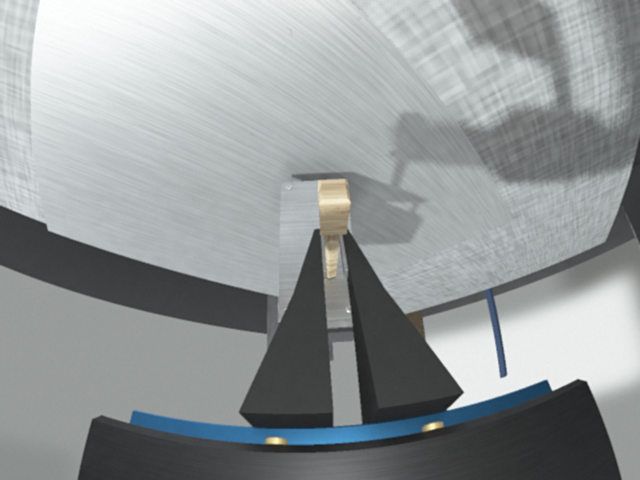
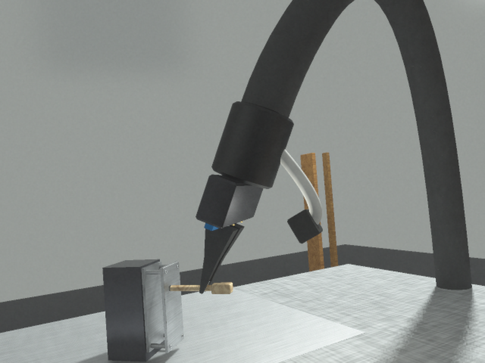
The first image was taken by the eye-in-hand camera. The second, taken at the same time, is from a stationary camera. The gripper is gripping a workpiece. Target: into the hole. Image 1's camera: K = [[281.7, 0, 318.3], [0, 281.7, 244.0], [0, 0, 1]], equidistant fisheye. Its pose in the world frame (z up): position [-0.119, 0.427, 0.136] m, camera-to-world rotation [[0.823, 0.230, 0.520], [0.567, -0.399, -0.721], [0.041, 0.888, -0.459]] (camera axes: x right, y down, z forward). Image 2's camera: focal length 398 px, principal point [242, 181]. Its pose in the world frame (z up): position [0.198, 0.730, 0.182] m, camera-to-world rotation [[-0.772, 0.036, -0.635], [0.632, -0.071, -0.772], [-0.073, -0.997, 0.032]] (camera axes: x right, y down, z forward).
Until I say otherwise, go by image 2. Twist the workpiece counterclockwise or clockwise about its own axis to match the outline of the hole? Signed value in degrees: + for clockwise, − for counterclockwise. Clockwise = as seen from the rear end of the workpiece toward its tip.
0
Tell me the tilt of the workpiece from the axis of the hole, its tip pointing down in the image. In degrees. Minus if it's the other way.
0
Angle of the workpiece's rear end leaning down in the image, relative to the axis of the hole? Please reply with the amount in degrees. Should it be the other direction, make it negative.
0
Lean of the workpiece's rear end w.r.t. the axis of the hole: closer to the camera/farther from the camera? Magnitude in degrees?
0°
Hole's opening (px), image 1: [330, 273]
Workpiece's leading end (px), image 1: [330, 272]
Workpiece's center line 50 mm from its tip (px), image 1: [332, 226]
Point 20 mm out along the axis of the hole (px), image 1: [331, 259]
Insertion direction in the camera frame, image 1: [0.02, 0.46, 0.89]
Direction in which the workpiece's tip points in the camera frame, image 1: [0.02, 0.46, 0.89]
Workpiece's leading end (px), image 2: [171, 288]
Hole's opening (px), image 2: [170, 288]
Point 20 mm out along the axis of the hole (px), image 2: [186, 288]
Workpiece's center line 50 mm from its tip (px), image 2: [211, 288]
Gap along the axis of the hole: 1.5 mm
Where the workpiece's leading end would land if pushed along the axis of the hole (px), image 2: [170, 288]
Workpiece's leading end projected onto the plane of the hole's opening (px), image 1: [330, 273]
